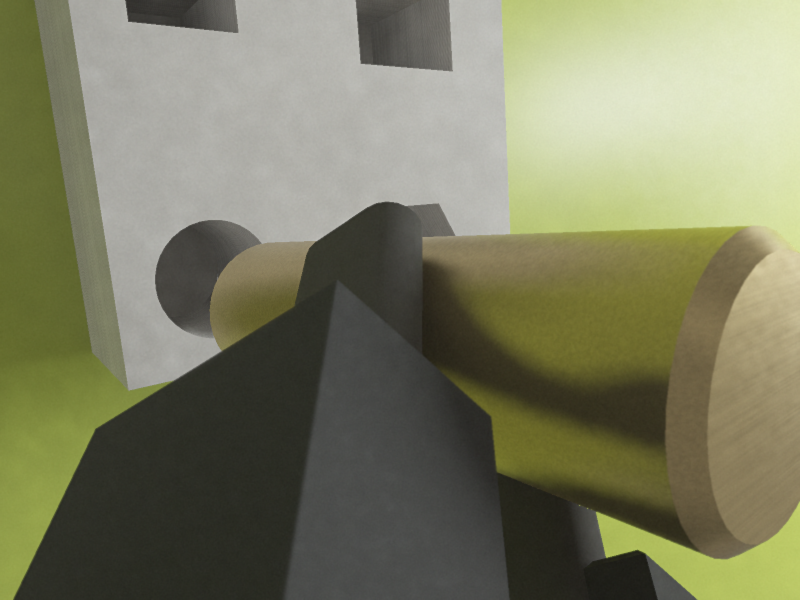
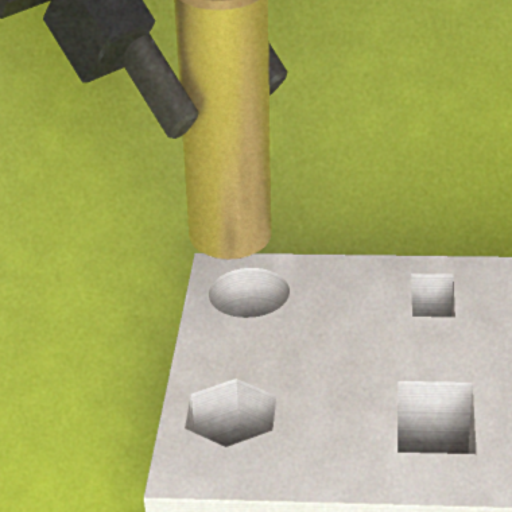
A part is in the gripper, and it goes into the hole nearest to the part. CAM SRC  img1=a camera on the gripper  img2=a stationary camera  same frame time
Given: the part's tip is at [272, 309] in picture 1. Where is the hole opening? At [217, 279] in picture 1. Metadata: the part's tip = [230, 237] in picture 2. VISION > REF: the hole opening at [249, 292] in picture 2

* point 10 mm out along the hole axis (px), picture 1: [232, 282]
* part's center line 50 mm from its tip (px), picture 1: [421, 334]
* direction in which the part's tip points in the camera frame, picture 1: [-0.61, -0.06, 0.79]
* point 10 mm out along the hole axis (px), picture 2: [247, 269]
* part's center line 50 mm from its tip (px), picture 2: [225, 114]
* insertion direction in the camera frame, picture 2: [0.04, 0.80, 0.60]
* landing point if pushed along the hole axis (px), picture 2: [234, 296]
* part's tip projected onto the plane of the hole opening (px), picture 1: [230, 297]
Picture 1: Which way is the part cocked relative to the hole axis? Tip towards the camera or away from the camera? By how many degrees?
towards, 1.0°
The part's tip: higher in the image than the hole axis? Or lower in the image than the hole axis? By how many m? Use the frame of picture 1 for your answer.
lower, 0.0036 m
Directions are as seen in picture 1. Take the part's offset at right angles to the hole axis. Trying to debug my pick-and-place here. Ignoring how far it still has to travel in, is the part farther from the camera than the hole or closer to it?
Farther
